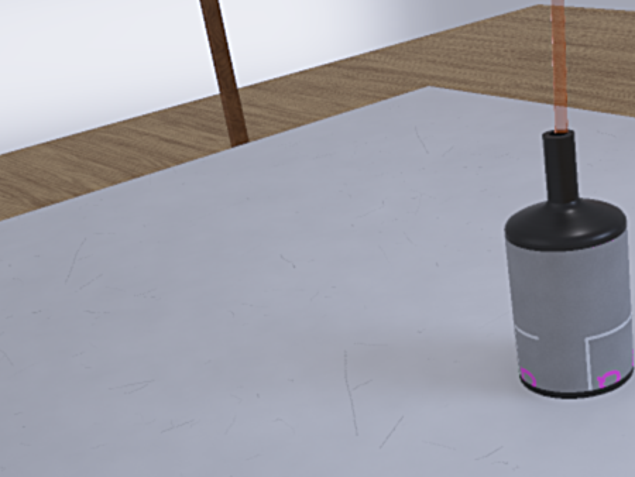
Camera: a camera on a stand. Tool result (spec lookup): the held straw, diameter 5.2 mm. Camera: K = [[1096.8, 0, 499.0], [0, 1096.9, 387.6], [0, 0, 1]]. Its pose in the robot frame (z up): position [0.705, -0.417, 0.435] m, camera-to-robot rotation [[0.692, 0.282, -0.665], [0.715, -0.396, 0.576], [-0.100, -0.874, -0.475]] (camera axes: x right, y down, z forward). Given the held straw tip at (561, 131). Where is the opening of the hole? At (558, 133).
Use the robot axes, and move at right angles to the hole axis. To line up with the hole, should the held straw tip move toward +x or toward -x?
-x
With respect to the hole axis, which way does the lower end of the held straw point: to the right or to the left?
left
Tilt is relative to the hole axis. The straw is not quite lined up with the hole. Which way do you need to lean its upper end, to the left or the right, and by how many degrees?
To the left, 3°
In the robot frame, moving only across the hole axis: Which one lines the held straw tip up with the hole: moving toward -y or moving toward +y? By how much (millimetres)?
+y, 46.8 mm
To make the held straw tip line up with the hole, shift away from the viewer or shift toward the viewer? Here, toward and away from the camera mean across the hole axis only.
away
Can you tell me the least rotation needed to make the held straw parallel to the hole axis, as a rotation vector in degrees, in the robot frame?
[8, 5, 0]
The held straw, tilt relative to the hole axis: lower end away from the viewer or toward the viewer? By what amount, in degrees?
toward, 9°
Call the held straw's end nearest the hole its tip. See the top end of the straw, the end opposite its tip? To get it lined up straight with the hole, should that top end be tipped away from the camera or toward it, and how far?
Toward the camera, 9 degrees.
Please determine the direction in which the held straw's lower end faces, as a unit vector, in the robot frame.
[0.08, -0.15, -0.99]
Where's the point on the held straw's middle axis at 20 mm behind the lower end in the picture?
(559, 79)
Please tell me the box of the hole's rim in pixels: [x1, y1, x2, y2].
[548, 130, 567, 136]
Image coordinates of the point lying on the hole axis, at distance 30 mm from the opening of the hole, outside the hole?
(553, 67)
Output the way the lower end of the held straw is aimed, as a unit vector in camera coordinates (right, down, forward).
[0.05, 0.94, 0.33]
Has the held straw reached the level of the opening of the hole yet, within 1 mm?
no
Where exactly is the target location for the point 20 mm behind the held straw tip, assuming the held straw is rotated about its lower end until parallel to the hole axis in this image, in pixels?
(557, 80)
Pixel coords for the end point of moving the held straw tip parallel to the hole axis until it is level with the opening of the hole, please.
(564, 179)
